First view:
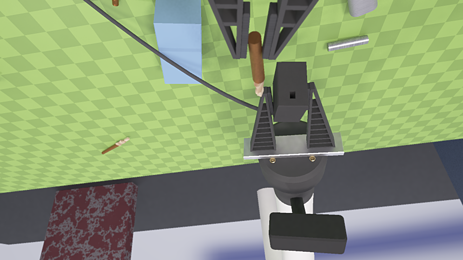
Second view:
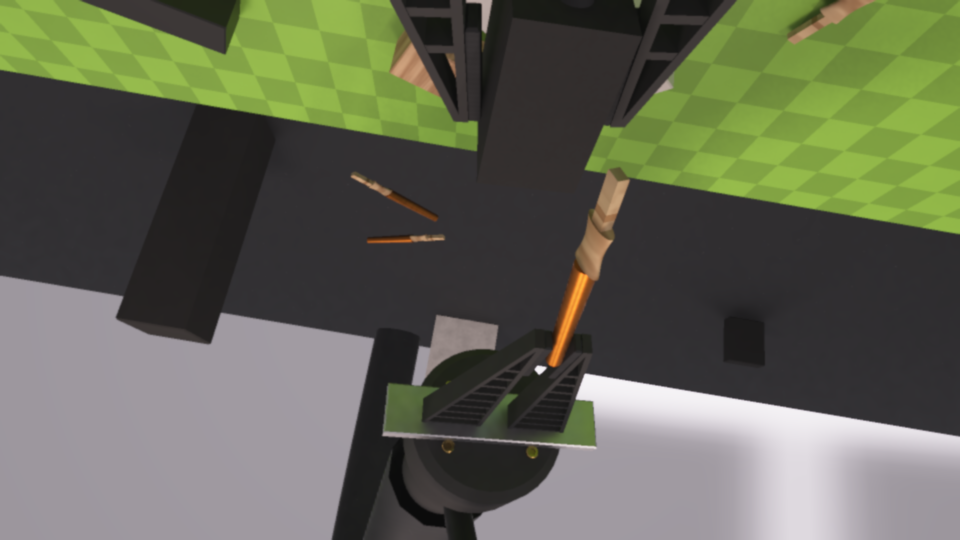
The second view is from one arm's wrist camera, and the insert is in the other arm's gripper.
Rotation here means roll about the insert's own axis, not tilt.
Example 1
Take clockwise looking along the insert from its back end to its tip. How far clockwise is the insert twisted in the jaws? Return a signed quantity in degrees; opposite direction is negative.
19

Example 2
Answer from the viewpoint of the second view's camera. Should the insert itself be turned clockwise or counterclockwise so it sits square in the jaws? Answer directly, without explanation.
clockwise

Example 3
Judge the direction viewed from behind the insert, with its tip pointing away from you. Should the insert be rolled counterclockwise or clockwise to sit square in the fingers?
counterclockwise

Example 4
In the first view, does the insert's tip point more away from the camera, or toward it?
away
